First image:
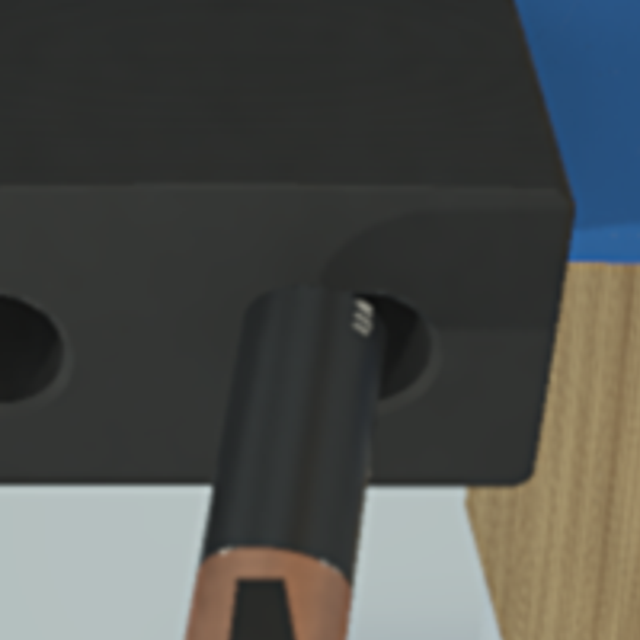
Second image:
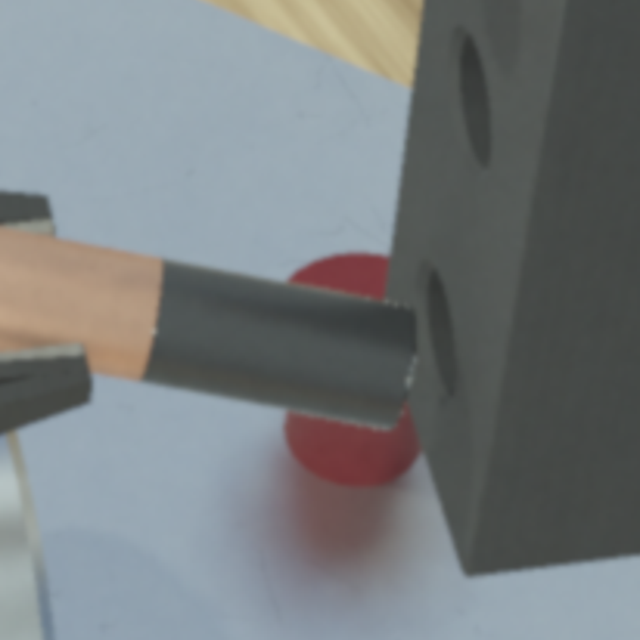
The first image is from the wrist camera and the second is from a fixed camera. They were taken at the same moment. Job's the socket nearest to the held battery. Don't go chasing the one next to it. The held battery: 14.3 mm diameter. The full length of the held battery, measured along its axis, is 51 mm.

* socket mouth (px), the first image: [361, 355]
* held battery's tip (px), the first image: [314, 327]
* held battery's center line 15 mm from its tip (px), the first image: [295, 454]
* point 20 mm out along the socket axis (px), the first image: [373, 485]
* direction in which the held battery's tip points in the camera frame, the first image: [0.15, -0.86, 0.49]
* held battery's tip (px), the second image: [403, 368]
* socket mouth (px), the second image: [435, 332]
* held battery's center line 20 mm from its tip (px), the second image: [230, 335]
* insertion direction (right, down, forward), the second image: [0.99, -0.10, 0.11]
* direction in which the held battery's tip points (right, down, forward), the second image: [0.98, 0.19, 0.01]
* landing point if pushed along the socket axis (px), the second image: [460, 361]
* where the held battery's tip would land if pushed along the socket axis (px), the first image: [312, 287]
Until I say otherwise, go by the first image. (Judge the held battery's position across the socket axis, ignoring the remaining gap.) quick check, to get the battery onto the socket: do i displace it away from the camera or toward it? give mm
away from the camera, 9.4 mm
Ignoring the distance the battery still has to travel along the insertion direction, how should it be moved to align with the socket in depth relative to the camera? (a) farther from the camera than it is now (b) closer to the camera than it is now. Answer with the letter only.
a
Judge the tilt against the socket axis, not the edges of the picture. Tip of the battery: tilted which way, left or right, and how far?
10° to the right
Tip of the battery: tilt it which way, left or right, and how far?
10° to the left
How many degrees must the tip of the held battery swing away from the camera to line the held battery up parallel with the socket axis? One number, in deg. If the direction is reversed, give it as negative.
15
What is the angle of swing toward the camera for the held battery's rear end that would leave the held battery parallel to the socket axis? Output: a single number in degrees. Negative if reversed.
15
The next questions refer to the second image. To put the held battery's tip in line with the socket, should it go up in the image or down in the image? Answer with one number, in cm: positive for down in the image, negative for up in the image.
-0.36
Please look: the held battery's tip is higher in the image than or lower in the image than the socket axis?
lower
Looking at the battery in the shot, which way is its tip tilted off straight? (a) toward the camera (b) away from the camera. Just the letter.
a
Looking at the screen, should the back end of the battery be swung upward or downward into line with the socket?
downward
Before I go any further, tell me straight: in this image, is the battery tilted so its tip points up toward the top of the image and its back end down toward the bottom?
No
